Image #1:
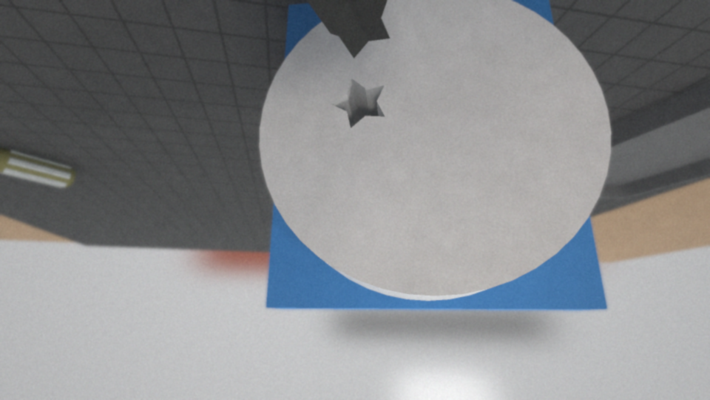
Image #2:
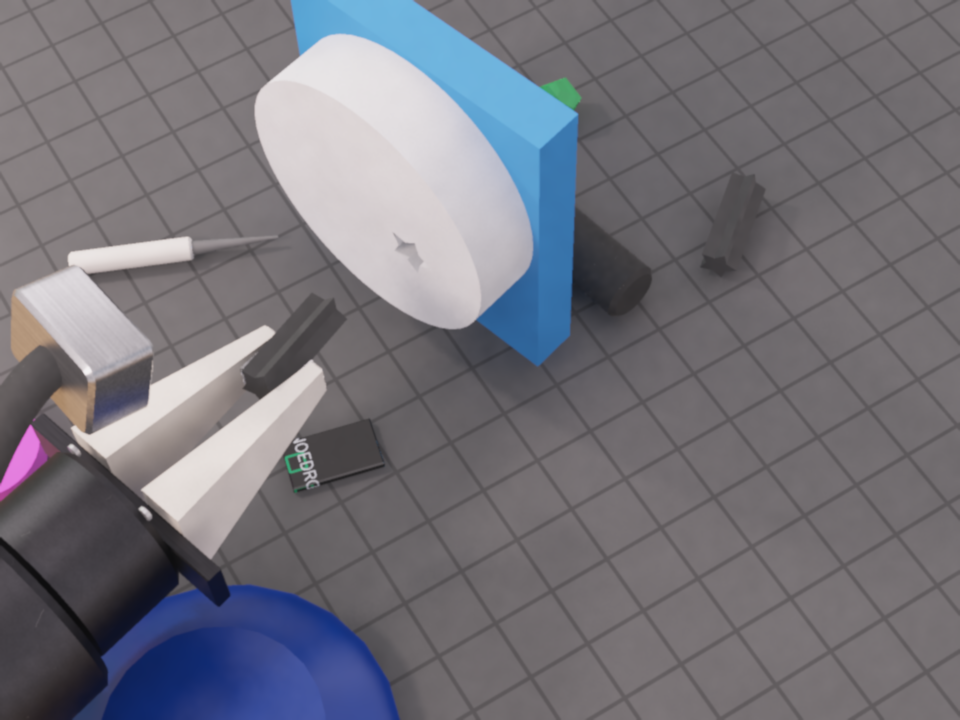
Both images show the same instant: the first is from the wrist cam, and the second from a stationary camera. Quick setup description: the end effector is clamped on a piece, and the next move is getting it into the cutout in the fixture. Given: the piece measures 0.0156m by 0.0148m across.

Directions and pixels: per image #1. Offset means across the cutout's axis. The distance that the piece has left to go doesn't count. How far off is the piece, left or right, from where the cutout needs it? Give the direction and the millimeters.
3.7 mm right
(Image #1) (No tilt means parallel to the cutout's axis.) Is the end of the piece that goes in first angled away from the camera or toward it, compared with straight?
away
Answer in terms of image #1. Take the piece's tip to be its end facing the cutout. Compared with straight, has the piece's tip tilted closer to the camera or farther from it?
Farther from the camera.
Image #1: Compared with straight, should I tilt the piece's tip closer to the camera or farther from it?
Closer to the camera.
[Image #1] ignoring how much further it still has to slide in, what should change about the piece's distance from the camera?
make it farther
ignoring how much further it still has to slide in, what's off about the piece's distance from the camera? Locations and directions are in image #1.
it's too close
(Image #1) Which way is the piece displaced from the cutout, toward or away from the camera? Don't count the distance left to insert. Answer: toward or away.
toward
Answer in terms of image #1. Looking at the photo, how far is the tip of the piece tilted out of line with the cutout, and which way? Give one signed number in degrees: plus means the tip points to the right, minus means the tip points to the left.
13°
